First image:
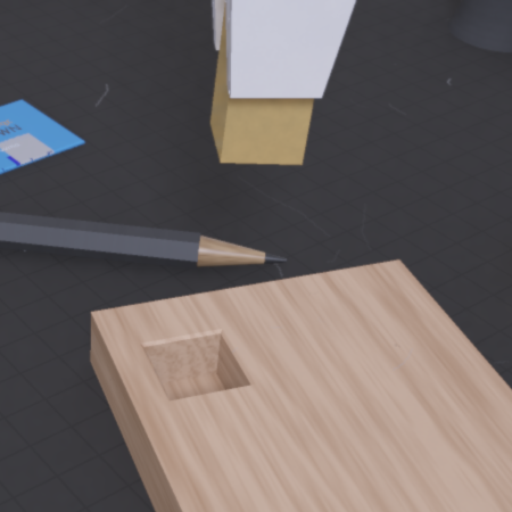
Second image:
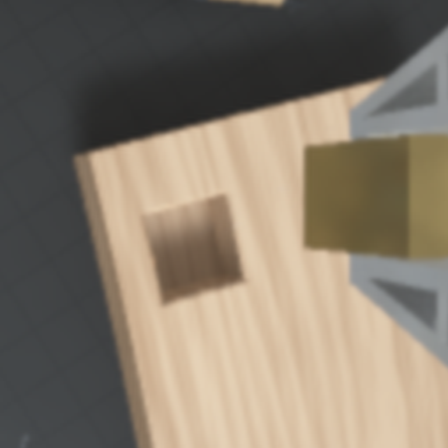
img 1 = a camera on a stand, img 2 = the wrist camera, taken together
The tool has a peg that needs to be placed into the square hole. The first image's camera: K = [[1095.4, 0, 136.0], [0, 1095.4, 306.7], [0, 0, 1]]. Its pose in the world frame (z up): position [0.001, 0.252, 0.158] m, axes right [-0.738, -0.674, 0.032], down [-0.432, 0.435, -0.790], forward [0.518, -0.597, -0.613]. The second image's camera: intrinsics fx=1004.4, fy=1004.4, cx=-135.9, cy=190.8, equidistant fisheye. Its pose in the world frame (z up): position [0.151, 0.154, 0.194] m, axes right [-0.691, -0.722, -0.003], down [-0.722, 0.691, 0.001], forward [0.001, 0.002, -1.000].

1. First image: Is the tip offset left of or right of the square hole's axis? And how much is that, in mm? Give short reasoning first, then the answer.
Tip at [255, 143], square hole at [196, 363]
Gap along the axis ≈ 44.9 mm
Pushed straight in, it lands at [233, 332]
Its miss has a component of 33.7 px right
Scale that way ≈ 4.88 px/mm
Offset = 33.7 / 4.88 = 6.9 mm
Answer: right, 6.9 mm
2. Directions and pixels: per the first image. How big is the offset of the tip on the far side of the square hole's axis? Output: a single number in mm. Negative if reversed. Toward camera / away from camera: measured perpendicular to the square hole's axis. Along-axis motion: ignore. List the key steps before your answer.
The first image: tip at [255, 143], square hole at [196, 363]
The second image: tip at [347, 197], square hole at [195, 247]
Let g be the gap along the axis, d the offset away from the first image's camera, and s the offset to the right in the first image
s ≈ 6.9 mm
In the first image it looks 41.2 mm out along the axis: 0.76 g + 0.65 d - 0.01 s = 41.2
In the second image it looks -11.0 mm across the axis (down is positive): -1.0 d + 0.02 s = -11.0
Solving: g = 44.8 mm, d = 11.1 mm
Answer: +11.1
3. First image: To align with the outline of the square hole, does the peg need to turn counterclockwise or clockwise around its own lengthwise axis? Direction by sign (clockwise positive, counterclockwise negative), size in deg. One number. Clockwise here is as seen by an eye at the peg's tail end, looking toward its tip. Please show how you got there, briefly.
Across its tip, its midline runs from [215, 142] to [294, 144]
Matched to the square hole, that would run from [217, 147] to [291, 139]
So it's rolled about 14° clockwise
Answer: -14
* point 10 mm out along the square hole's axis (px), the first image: [200, 324]
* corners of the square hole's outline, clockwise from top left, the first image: [144, 344], [220, 330], [251, 382], [171, 398]
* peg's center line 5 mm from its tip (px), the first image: [258, 119]
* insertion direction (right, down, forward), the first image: [-0.03, 0.79, 0.61]
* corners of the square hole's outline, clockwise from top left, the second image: [144, 214], [226, 192], [245, 279], [163, 302]
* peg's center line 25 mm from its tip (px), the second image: [441, 196]
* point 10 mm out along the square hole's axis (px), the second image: [213, 250]
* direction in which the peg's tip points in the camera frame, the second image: [-0.03, 0.01, 1.00]
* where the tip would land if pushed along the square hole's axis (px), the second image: [239, 195]
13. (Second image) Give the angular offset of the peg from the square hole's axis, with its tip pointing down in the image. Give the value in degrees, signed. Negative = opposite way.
+1
